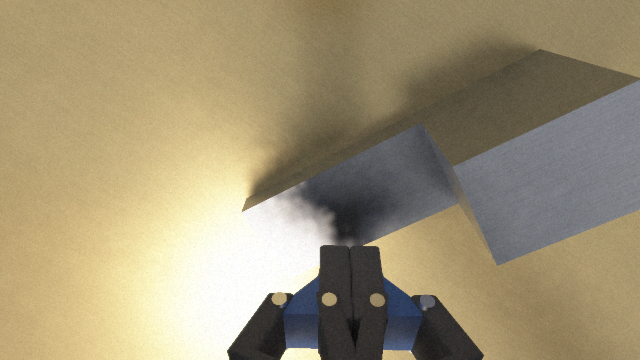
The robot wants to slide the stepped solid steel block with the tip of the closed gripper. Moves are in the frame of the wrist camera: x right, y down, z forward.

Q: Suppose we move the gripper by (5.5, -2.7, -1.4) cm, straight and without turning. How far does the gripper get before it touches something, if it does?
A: About 2.2 cm

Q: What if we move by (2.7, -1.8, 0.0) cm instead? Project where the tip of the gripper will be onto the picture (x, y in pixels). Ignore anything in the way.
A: (420, 216)
